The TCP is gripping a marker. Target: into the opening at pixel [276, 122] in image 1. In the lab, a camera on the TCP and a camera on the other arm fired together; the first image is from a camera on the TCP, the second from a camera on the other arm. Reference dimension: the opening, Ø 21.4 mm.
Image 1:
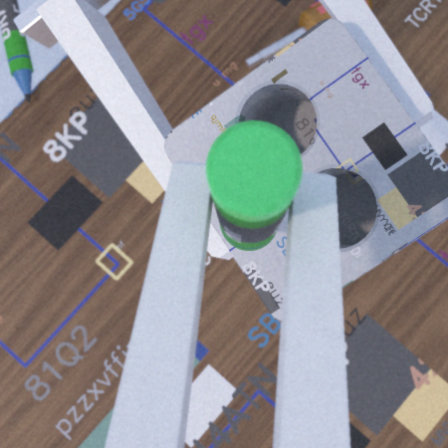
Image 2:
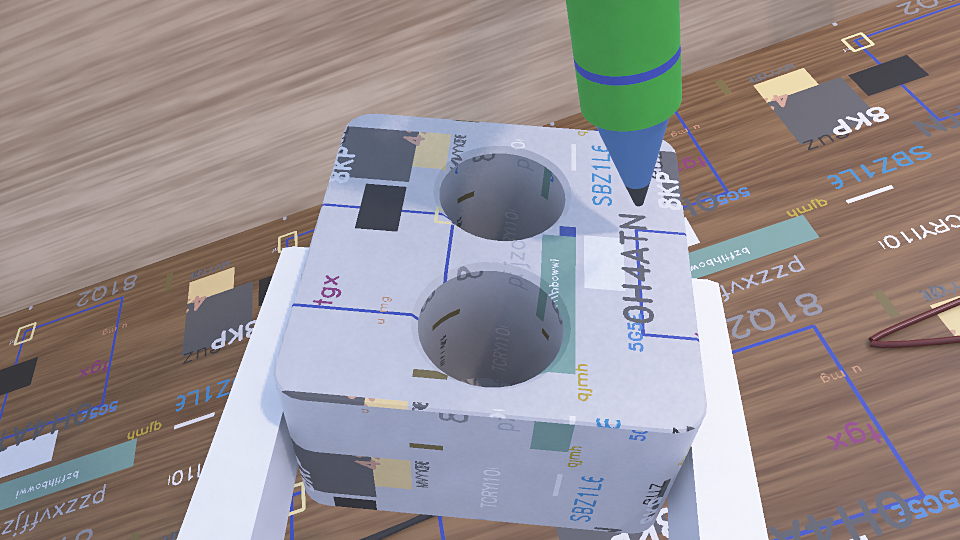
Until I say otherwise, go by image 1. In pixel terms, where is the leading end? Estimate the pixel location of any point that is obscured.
[248, 229]
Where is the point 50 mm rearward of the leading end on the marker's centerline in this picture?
[250, 206]
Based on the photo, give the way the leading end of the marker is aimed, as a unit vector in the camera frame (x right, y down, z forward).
[0.03, 0.14, 0.99]
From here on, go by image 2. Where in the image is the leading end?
[639, 203]
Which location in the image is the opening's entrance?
[491, 321]
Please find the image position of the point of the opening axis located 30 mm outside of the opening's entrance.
[502, 166]
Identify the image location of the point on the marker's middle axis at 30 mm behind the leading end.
[624, 30]
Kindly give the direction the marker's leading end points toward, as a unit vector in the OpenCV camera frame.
[0.20, 0.68, 0.70]
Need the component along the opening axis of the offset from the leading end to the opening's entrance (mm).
7.0 mm
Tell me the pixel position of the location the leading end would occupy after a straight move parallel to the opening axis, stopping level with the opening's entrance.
[630, 234]
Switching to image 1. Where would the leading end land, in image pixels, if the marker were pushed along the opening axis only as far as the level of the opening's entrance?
[253, 228]
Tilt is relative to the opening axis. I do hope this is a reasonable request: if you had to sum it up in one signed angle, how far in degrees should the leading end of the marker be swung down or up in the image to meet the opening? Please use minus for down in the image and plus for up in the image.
+6°
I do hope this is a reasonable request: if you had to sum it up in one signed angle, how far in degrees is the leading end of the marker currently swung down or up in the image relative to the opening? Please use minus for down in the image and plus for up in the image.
-6°
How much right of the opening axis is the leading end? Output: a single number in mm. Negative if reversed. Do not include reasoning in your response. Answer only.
-6.3
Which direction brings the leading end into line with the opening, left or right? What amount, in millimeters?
right, 6.3 mm
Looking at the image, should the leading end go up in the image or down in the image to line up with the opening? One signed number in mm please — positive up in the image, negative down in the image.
28.5
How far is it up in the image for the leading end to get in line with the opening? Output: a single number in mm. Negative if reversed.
28.5
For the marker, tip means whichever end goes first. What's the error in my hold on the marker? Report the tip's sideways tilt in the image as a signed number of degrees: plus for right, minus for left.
-12°
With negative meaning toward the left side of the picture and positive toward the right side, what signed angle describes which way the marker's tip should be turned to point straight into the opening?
+12°
